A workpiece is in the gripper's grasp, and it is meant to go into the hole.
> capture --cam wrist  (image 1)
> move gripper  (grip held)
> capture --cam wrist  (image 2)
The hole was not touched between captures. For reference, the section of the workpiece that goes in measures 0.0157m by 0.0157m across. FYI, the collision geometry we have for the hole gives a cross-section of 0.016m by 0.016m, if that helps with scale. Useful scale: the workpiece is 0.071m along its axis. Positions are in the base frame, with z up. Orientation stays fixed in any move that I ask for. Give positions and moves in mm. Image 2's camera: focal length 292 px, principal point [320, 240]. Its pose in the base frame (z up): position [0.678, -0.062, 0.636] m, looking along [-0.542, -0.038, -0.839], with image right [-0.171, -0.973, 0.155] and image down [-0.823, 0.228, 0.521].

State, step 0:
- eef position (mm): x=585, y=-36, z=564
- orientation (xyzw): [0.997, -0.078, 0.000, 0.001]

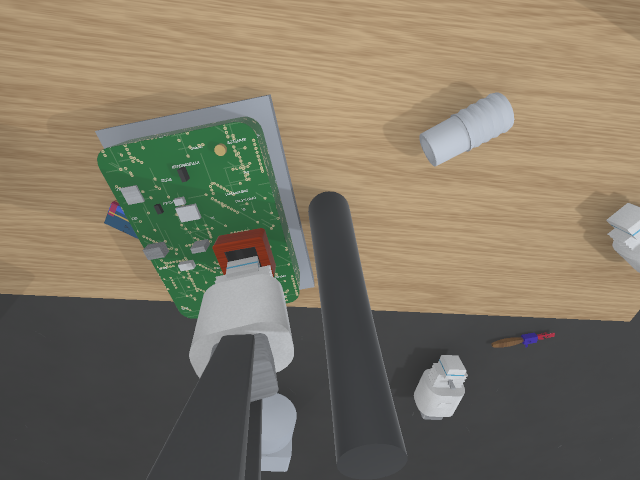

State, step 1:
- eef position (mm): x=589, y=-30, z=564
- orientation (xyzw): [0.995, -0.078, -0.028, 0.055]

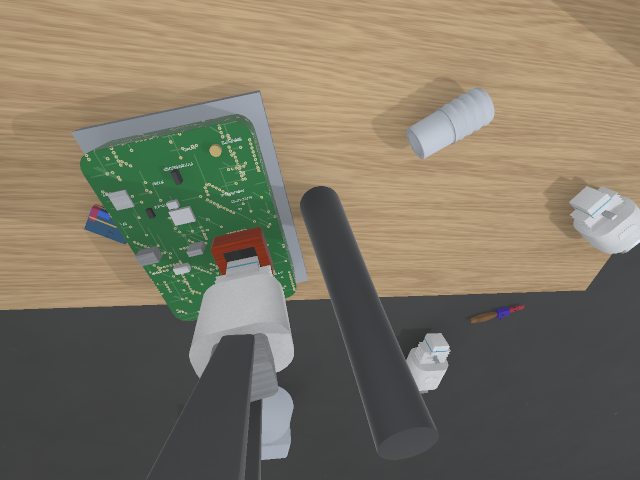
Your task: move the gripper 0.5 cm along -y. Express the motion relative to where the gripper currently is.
x=0, y=-5, z=0
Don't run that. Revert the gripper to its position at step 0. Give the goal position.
x=585, y=-36, z=564
